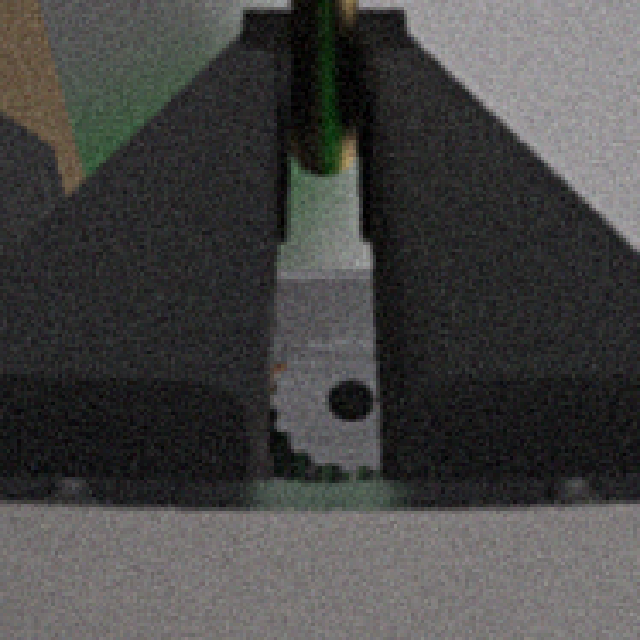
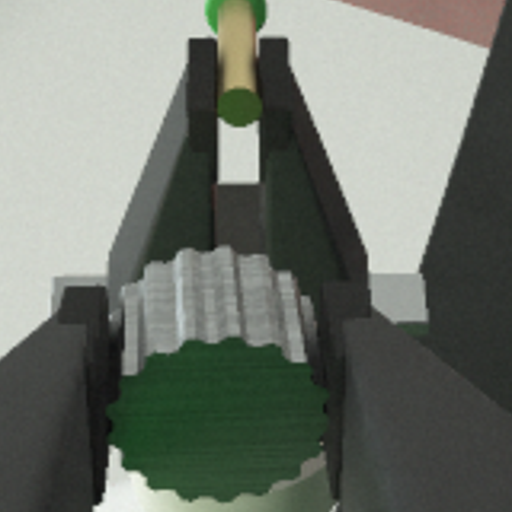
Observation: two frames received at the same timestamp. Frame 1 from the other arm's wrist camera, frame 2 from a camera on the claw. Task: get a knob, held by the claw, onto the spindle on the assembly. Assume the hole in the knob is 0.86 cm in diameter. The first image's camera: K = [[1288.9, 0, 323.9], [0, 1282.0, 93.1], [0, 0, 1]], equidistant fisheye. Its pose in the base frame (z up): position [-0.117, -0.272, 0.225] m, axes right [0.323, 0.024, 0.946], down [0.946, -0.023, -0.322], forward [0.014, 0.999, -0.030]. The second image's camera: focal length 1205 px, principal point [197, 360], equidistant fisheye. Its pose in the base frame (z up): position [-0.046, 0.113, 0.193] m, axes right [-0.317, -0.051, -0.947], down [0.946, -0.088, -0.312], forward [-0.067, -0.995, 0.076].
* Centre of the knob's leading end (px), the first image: [351, 400]
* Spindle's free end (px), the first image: [324, 152]
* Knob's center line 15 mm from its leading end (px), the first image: [345, 439]
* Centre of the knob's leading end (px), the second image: [212, 332]
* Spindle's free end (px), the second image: [239, 107]
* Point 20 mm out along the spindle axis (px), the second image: [241, 158]
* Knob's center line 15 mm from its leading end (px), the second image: [217, 404]
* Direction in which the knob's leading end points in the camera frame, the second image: [-0.04, -0.63, 0.77]
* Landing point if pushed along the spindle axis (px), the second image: [214, 107]
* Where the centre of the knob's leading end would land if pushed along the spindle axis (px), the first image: [359, 151]
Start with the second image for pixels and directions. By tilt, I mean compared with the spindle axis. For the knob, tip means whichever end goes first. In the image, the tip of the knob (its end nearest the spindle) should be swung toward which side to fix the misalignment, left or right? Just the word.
right
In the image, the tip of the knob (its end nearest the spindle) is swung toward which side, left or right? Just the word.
left
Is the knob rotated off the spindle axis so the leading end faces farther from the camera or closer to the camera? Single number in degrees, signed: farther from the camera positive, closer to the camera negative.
-1
